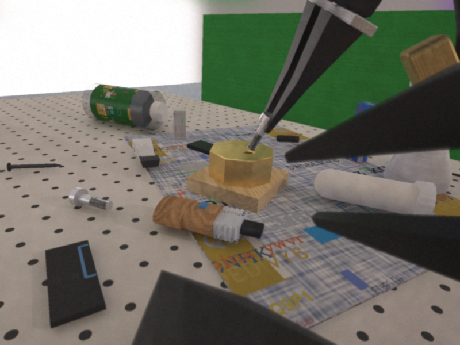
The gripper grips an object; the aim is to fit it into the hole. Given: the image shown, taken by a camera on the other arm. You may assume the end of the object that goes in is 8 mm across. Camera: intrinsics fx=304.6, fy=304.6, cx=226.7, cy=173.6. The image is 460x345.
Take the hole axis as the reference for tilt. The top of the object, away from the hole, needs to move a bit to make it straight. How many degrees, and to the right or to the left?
23.7° to the left

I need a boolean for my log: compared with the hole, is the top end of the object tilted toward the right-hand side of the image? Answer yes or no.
yes

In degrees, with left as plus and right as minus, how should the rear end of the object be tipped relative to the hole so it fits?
+23.7°

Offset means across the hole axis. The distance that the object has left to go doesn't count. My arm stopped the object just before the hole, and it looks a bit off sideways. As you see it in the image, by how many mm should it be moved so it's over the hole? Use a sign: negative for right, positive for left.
+2.0 mm

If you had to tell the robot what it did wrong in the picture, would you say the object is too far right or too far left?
I'd say it's too far right.

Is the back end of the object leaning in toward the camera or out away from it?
toward

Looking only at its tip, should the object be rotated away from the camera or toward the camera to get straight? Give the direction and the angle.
Toward the camera, 10.1°
